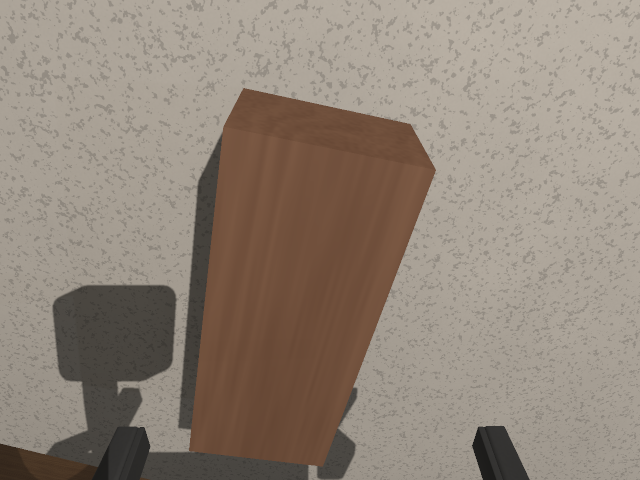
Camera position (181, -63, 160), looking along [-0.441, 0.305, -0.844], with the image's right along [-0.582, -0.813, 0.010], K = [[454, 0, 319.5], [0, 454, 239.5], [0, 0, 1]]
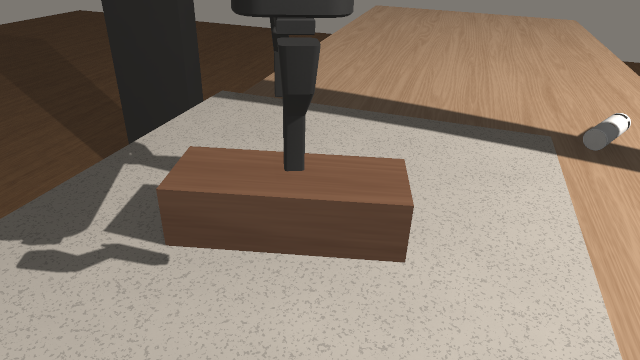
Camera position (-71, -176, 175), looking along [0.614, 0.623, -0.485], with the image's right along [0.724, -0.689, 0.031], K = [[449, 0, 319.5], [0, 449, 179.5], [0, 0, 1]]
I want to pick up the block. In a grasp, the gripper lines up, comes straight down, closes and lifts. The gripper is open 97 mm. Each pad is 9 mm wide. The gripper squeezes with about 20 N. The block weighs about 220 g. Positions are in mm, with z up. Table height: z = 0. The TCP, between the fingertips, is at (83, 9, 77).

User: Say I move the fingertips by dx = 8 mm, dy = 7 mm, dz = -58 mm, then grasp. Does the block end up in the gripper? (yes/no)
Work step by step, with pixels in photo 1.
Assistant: Open fingertips: (166, 302) and (408, 303)
Their height above the table: 19 mm
Way in: clear.
The fingers overlap it by 22 mm from their tips.
Width at the pads: 63 mm
Once gripped, the pads press on it about 10° from head-on.
Weight: about 220 g
Center of mass: (288, 303), 1 mm horizontally from the middle of where it's gripped
The pads can hold that.
Answer: yes
